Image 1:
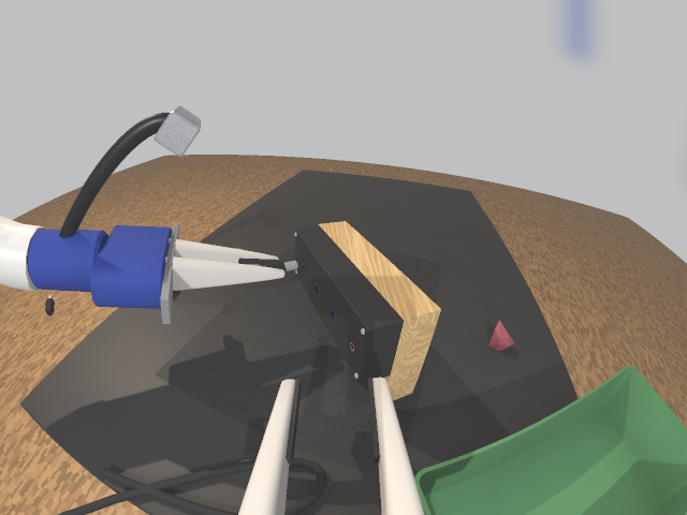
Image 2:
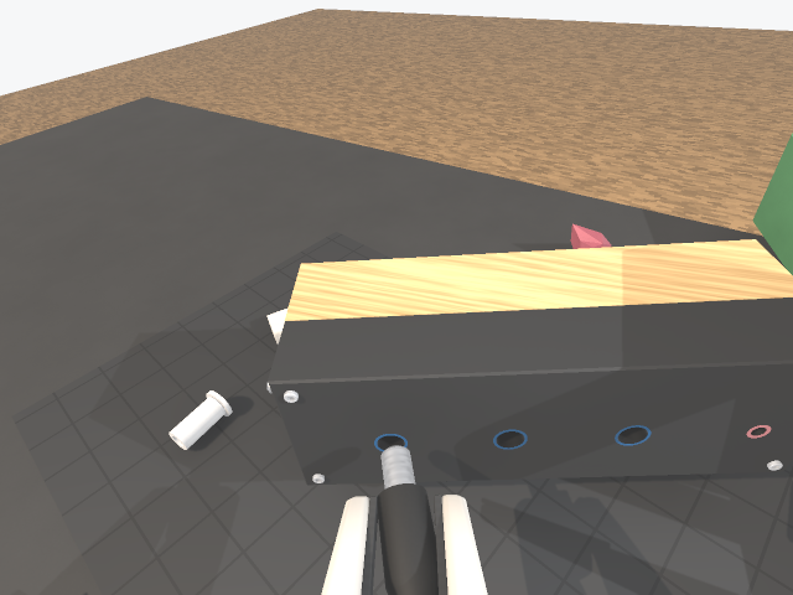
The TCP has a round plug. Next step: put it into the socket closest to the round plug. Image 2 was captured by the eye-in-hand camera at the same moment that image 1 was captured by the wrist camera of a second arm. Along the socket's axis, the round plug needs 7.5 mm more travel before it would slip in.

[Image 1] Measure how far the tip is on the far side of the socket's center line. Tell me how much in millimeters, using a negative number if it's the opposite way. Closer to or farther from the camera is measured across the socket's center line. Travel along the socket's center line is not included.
-6
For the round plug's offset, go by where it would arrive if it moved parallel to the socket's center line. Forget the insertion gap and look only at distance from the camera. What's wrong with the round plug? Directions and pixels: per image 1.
Too close to the camera.
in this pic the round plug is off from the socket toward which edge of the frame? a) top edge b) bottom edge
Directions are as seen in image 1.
a
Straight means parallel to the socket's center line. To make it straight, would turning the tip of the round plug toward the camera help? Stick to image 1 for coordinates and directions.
Yes
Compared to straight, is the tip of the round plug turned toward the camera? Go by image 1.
No
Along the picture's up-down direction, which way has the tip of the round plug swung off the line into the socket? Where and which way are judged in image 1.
Upward
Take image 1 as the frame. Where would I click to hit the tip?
(297, 264)
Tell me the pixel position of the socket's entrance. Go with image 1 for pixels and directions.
(304, 268)
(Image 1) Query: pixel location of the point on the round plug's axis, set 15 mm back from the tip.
(282, 267)
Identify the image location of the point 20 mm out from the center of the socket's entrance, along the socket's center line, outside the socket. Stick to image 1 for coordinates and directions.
(283, 272)
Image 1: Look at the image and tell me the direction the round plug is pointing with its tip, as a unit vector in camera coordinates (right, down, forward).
[0.86, -0.21, 0.45]
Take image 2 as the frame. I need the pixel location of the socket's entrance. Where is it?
(390, 443)
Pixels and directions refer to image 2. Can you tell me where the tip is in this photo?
(395, 451)
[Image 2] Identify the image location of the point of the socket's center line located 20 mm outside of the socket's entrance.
(389, 506)
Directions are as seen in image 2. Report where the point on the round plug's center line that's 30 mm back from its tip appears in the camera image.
(411, 561)
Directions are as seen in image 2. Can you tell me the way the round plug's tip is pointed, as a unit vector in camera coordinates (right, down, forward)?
[-0.14, -0.62, 0.77]
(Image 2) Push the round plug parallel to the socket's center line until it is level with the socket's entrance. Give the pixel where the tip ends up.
(395, 429)
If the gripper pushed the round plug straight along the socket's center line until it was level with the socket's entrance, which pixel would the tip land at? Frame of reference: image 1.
(304, 263)
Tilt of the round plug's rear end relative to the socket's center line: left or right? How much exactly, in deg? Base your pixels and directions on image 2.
Right, 8°
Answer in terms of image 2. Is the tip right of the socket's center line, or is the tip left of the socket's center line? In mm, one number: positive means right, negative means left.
1
